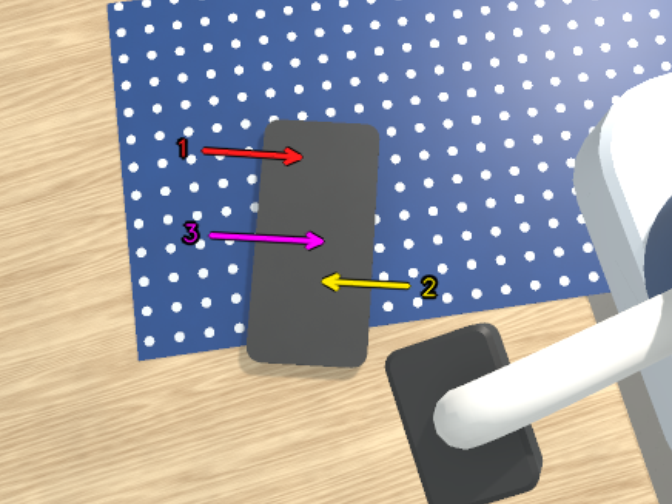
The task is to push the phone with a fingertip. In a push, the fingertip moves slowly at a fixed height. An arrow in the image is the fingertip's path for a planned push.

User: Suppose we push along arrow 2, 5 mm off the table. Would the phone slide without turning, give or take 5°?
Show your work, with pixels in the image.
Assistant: The push goes from (407, 286) to (324, 281).
In the image, it goes mostly left.
The center of mass is at (315, 241).
The push's line passes below the center of mass.
Pushing left, below the center of mass, turns it clockwise.
Answer: No.
